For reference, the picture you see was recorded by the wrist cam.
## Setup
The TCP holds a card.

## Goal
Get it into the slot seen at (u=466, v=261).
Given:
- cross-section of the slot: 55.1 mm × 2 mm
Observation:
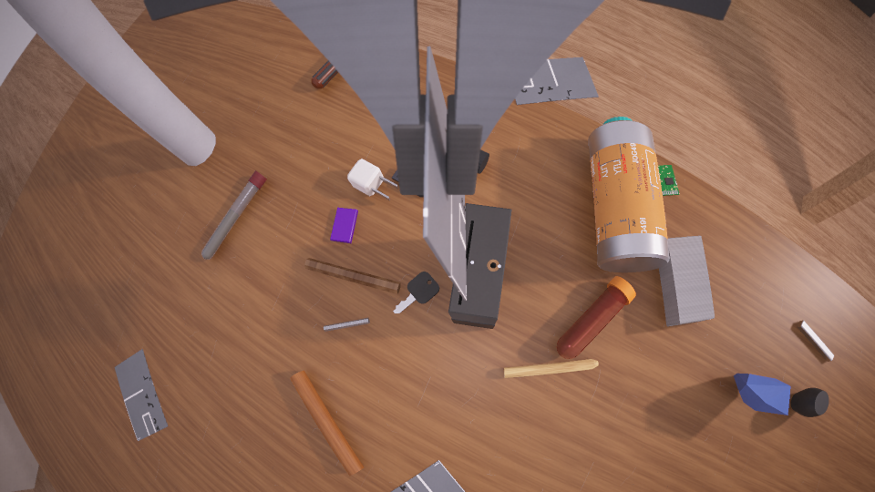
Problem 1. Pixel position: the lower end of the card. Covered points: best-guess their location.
(464, 237)
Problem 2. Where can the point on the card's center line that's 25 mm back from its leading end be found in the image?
(457, 217)
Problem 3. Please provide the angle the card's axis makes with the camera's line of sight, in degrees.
18.5
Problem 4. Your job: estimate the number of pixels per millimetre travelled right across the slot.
1.6
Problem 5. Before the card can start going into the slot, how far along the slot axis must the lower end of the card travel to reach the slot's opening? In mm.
Unclear from nearly end-on: roughly 63 to 90 mm. A look from the side would help.
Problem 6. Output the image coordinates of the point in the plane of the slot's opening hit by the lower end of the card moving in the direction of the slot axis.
(468, 275)
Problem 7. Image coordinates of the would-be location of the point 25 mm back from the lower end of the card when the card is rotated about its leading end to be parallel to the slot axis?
(462, 218)
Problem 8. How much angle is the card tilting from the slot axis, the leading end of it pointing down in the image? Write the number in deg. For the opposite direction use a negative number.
1.0
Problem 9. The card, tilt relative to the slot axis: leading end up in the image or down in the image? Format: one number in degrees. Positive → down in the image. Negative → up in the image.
1.0
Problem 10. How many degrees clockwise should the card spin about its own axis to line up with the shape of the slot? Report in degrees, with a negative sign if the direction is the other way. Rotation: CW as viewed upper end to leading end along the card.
9.4
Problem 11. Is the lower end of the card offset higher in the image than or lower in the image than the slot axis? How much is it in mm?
9.1 mm lower
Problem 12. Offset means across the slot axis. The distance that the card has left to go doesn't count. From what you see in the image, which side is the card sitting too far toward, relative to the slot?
The right
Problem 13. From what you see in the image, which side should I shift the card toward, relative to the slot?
The left
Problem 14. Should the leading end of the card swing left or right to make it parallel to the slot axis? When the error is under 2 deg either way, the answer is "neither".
Left
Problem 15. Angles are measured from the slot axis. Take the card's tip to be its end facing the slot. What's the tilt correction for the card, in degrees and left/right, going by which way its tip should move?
4.2° left
